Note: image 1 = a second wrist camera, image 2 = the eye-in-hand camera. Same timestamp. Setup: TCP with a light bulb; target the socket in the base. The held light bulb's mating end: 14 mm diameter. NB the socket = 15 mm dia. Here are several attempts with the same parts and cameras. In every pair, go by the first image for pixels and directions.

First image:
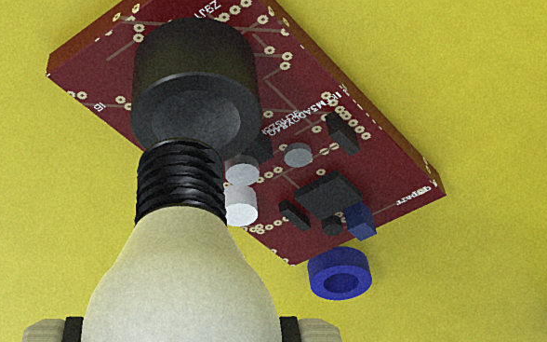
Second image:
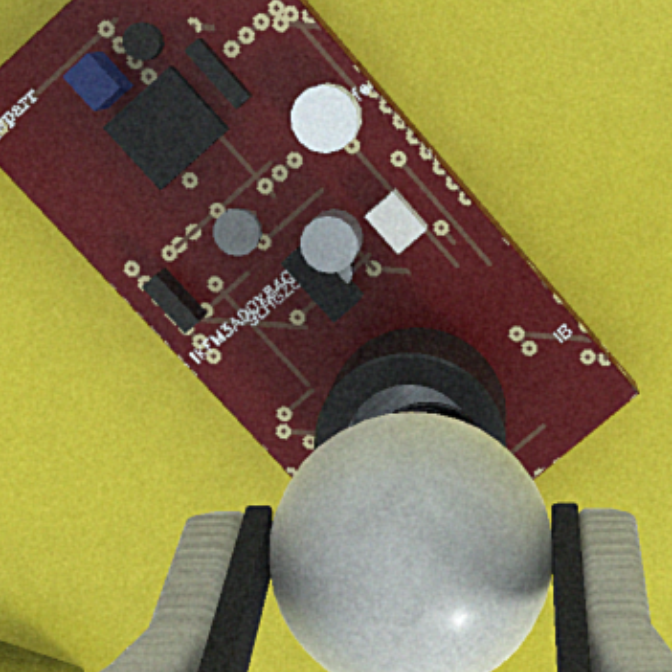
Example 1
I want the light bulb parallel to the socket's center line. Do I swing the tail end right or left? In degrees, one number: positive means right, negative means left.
0
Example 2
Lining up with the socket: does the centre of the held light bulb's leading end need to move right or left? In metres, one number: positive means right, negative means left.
+0.0027

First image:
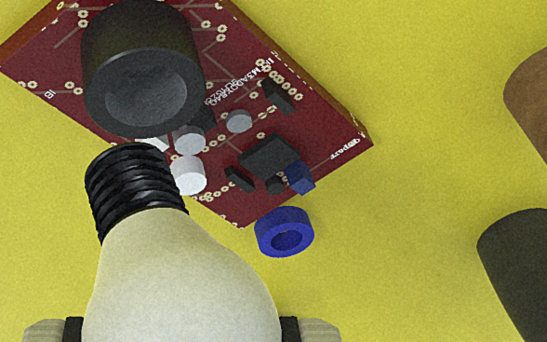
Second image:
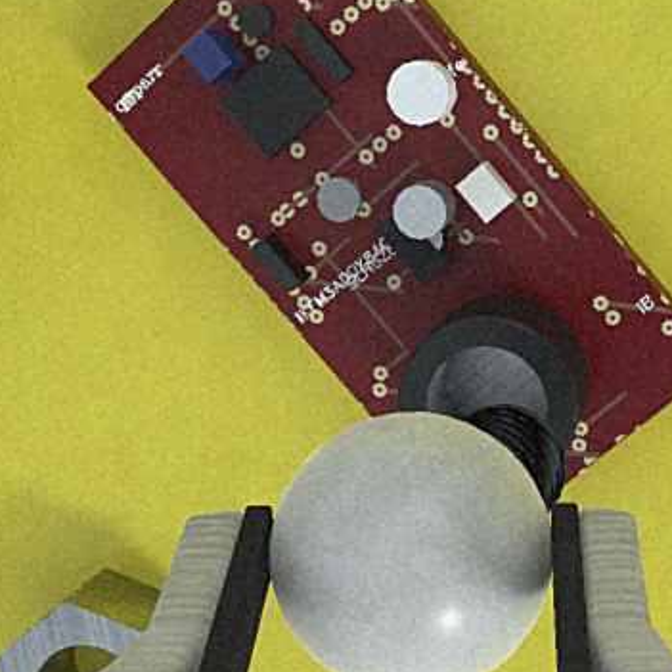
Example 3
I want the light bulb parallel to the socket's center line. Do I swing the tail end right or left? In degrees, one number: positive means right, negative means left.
-9
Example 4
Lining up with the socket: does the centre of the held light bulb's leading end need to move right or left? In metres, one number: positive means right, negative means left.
+0.0054

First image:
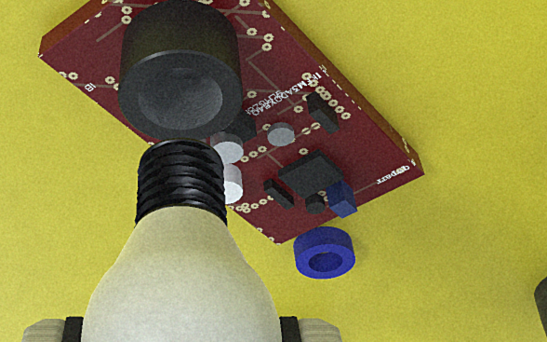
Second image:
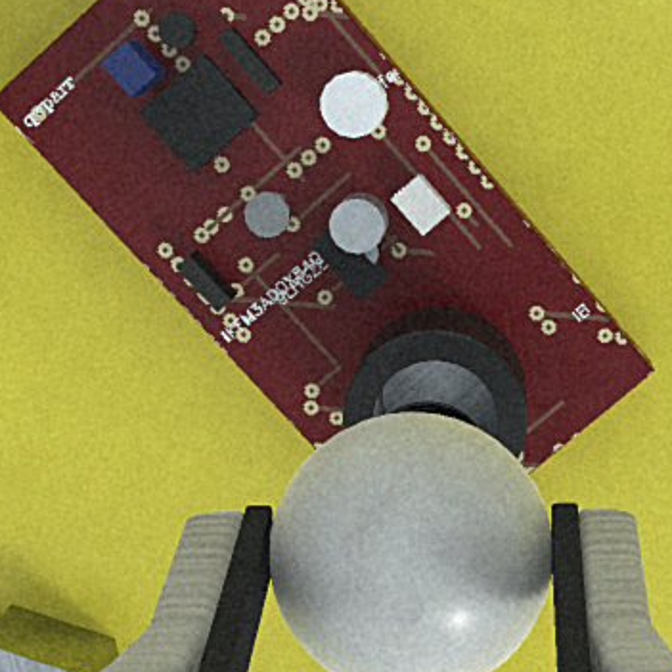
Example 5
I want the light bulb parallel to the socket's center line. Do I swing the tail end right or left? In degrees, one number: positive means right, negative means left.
0
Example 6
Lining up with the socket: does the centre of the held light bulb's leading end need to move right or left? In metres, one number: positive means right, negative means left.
0.0000
